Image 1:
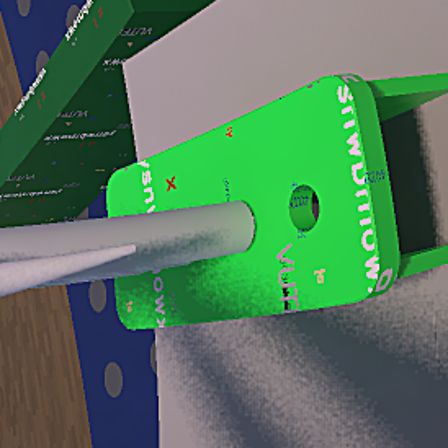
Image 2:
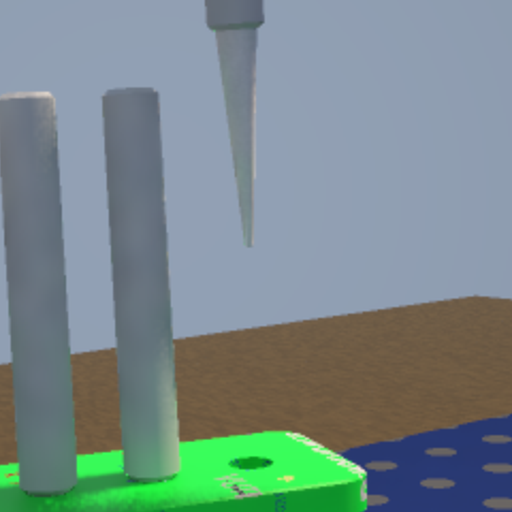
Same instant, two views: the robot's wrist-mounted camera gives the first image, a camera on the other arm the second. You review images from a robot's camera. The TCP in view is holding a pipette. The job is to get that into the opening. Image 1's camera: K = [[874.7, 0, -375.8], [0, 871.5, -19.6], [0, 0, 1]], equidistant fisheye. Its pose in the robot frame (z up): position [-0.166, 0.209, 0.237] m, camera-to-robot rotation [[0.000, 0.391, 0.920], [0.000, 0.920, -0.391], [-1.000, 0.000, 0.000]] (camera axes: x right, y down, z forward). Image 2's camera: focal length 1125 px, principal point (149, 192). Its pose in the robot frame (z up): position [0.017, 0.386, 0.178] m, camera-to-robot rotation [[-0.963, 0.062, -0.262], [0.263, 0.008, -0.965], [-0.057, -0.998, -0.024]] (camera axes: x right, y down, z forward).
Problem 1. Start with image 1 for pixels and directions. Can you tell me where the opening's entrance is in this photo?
(303, 208)
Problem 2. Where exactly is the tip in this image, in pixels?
(133, 248)
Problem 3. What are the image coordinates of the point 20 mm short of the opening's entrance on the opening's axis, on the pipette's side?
(218, 222)
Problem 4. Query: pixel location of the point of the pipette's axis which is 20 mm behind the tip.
(15, 276)
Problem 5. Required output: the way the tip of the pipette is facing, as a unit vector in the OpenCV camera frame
[0.99, -0.11, 0.00]
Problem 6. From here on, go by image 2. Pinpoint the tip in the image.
(249, 247)
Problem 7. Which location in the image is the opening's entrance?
(250, 462)
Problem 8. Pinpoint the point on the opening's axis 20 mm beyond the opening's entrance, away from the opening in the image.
(244, 349)
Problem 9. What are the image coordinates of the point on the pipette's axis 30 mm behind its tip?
(238, 73)
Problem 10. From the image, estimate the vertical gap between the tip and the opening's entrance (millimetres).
38.0 mm
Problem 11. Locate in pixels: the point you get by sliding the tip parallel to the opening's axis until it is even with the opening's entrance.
(261, 465)
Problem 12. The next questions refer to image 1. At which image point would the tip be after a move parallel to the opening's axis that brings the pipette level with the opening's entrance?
(309, 219)
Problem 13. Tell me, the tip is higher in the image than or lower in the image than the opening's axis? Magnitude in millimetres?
lower, 2.0 mm
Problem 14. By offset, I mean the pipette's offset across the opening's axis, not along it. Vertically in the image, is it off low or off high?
Low
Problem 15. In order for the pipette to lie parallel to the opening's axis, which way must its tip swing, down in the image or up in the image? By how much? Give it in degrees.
down, 6°
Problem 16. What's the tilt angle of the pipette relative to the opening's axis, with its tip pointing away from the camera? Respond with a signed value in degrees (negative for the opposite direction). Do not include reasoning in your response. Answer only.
-2
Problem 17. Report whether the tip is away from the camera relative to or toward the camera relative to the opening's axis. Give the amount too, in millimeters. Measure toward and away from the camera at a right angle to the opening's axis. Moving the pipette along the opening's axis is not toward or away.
toward, 1.3 mm
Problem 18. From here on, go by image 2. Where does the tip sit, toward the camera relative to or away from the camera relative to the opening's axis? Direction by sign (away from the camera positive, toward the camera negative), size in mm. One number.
-1.6
